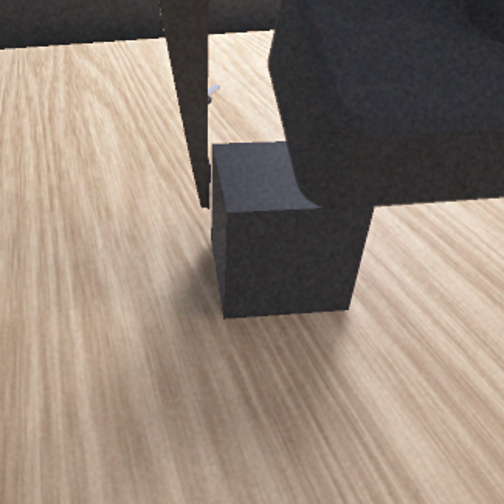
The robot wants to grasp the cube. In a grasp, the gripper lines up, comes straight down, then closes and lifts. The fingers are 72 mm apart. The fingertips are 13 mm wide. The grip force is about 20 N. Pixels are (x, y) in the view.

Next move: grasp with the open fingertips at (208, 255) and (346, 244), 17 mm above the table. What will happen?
It's held firmly, and lifts cleanly.
